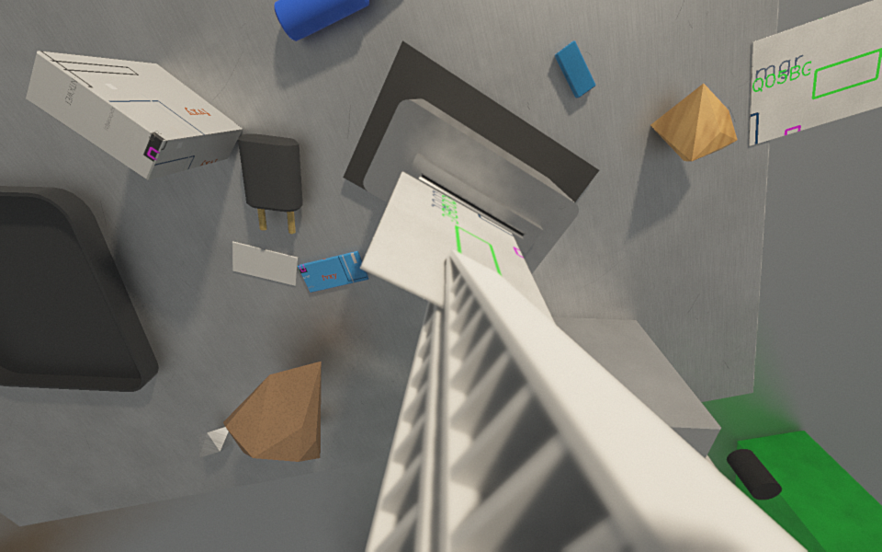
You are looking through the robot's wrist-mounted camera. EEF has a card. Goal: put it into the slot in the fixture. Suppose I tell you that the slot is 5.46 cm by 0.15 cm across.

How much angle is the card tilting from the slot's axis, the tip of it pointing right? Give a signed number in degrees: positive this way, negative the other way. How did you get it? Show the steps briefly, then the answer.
Tip at [458, 204]
50 mm back along its center line: [466, 253]
If it were straight, that would be at [458, 249]
The difference has a component of 7.4 px right
At about 3.32 px/mm, that's 7.4 / 3.32 = 2.2 mm
Its back end leans asin(2.2 / 50) = 3° that way, so its tip points left
Final answer: -3

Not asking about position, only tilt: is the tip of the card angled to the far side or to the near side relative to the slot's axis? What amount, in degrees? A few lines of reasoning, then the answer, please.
If it were straight, the card would be seen about 15° from end-on
It's seen about 17° from end-on
Its back end leans 17 - 15 = 2° to the far side, so its tip points to the near side
Final answer: 2° to the near side

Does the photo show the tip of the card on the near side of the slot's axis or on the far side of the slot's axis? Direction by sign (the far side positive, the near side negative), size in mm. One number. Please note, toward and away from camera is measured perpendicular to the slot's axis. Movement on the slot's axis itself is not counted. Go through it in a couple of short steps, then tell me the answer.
Tip at [458, 204], slot at [474, 206]
Gap along the axis ≈ 9.9 mm
Pushed straight in, it lands at [458, 198]
Its miss has a component of 9.7 px to the near side
Scale that way ≈ 2.18 px/mm
Offset = 9.7 / 2.18 = 4.4 mm
Final answer: -4.4

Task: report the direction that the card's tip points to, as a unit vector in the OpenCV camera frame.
[0.00, -0.47, 0.88]

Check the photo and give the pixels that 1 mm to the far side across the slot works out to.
2.2

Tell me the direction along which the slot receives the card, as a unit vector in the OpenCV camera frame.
[0.05, -0.45, 0.89]

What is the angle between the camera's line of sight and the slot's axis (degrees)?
16

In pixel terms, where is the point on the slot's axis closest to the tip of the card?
[475, 213]
